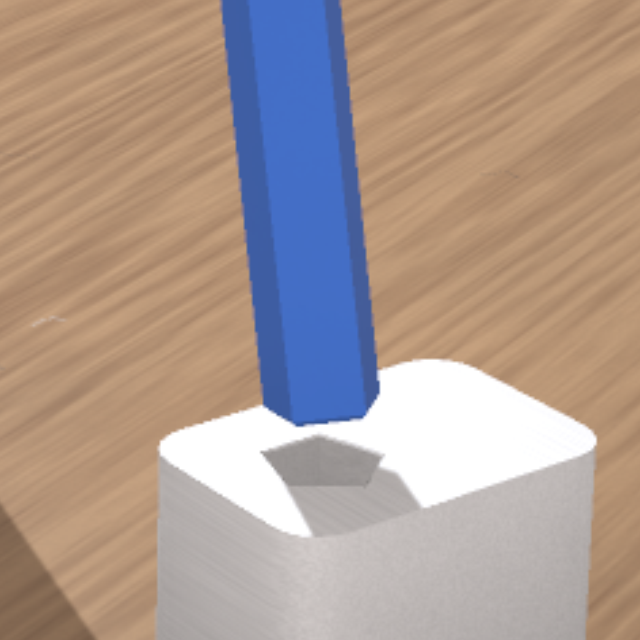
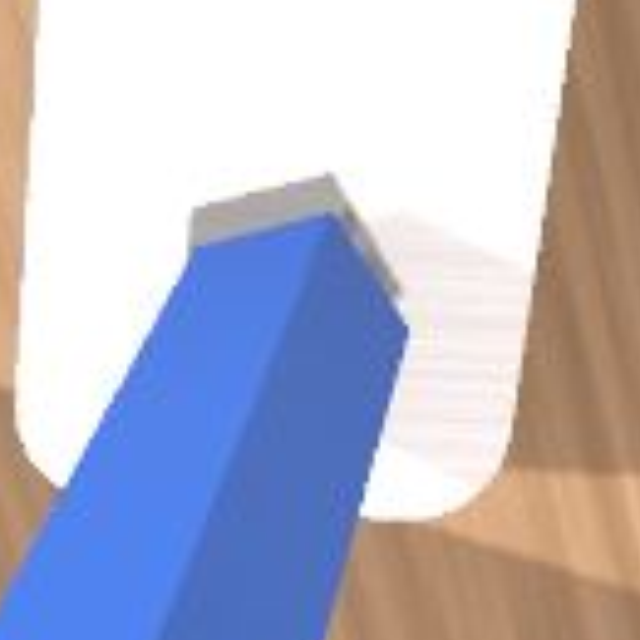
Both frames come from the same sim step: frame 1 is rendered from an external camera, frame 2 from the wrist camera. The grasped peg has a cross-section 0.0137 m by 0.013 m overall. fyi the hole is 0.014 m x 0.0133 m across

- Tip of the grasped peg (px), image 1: [324, 410]
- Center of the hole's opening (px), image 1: [323, 461]
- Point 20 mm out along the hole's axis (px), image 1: [328, 302]
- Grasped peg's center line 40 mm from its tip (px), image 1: [289, 73]
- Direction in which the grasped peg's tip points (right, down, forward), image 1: [0.11, 0.99, 0.11]
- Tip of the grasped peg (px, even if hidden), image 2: [290, 319]
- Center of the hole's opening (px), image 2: [283, 285]
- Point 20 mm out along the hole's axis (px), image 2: [309, 390]
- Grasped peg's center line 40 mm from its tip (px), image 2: [191, 564]
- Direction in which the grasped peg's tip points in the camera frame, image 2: [0.19, -0.45, 0.87]
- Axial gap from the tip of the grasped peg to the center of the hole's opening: 6.5 mm
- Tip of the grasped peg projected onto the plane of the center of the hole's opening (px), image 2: [283, 287]
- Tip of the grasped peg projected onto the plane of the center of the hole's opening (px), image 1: [323, 462]

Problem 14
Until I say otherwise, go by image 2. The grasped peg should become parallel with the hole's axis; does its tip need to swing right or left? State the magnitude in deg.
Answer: Left, 11°

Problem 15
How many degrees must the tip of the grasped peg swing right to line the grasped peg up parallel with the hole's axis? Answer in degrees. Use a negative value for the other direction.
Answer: -11

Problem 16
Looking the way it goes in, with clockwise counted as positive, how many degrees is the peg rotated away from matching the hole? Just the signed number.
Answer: -4

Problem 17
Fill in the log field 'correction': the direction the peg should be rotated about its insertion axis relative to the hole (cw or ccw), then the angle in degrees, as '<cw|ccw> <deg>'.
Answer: cw 4

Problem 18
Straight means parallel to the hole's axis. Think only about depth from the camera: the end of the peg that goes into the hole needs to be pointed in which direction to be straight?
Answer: Toward the camera

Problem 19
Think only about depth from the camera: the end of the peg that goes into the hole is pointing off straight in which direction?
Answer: Away from the camera
